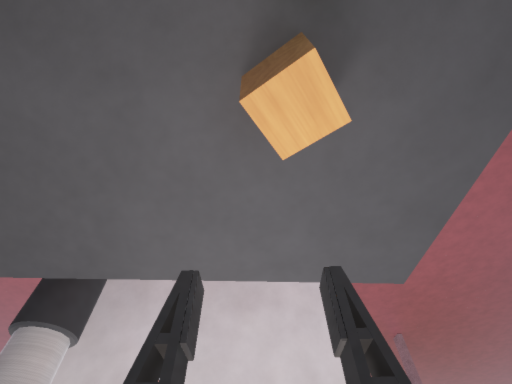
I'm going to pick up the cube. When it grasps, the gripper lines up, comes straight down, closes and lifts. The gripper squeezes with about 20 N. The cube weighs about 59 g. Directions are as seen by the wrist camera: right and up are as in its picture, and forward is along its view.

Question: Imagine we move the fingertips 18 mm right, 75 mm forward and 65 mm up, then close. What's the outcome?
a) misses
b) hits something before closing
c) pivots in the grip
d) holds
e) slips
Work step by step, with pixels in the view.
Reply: Open fingertips: (250, 148) and (320, 146)
Their height above the table: 30 mm
Way in: clear.
The fingers overlap it by 16 mm from their tips.
They meet a corner or a slope.
That's too steep for friction to hold.
Answer: e
